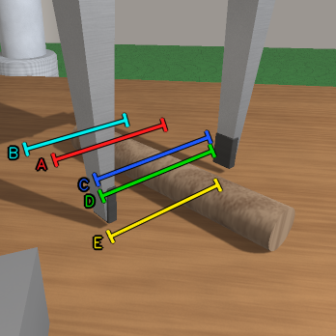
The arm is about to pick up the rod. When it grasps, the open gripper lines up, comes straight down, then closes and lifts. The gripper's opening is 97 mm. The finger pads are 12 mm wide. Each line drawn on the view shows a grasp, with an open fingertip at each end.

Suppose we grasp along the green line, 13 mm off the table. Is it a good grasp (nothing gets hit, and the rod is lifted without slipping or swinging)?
Yes
